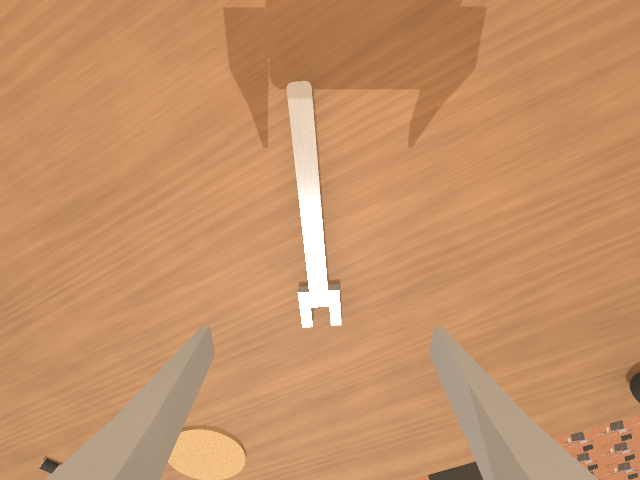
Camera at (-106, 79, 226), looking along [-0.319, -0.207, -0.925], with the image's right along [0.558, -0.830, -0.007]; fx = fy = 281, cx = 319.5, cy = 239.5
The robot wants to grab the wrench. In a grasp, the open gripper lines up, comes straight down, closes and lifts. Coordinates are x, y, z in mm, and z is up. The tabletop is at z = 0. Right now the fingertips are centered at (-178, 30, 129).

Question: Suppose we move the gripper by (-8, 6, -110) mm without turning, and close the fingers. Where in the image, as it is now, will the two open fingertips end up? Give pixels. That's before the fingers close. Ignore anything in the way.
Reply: (251, 245) and (369, 245)

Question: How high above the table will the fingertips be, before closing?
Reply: 19 mm

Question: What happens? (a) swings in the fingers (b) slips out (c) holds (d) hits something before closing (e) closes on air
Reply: e
